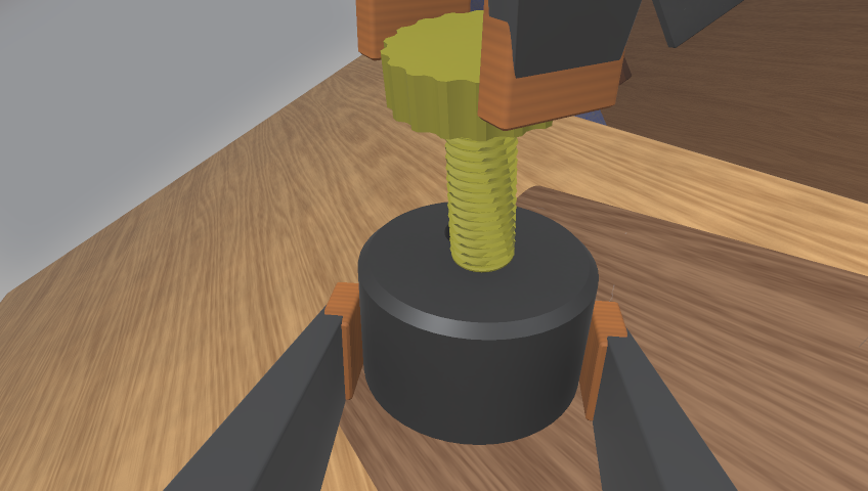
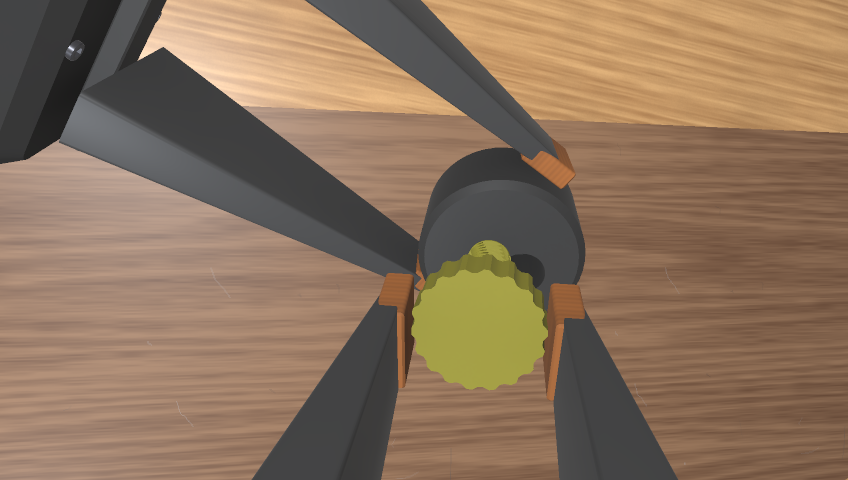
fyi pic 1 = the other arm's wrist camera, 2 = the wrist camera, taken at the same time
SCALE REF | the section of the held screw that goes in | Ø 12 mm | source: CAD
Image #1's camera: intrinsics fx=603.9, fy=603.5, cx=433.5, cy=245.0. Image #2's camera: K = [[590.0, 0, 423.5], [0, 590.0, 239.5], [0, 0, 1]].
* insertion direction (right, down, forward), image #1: [-0.02, 0.85, 0.53]
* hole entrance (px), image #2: (522, 273)
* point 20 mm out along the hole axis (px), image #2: (524, 315)
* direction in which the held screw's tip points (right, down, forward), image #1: [0.06, 0.78, 0.62]
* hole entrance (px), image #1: (475, 232)
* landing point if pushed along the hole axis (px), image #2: (489, 255)
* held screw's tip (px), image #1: (482, 253)
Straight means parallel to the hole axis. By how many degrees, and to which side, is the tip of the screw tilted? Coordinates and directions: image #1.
4° to the right
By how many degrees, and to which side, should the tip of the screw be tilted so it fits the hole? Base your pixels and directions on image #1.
4° to the left
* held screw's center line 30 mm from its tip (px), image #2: (481, 311)
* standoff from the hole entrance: 1.9 mm
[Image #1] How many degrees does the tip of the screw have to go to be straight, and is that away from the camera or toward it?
6°, toward the camera
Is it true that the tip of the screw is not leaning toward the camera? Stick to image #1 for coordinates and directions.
Yes
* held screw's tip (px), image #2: (489, 259)
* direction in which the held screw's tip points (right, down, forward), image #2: [0.16, -0.36, 0.92]
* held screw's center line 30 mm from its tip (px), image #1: (480, 102)
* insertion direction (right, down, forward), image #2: [0.12, -0.47, 0.88]
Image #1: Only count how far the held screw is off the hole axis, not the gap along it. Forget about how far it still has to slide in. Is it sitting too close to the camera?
Yes
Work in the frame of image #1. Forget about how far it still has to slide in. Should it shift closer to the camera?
No
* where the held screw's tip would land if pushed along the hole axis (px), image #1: (482, 261)
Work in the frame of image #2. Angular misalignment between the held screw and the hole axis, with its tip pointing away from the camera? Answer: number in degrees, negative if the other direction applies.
7
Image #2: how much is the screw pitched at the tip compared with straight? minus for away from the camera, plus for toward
-7°
